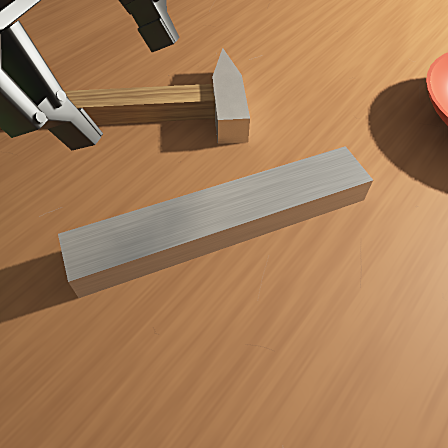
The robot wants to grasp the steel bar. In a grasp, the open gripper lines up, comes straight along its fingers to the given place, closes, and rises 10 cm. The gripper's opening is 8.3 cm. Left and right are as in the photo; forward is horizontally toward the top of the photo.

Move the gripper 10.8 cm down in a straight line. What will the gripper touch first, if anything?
The steel bar
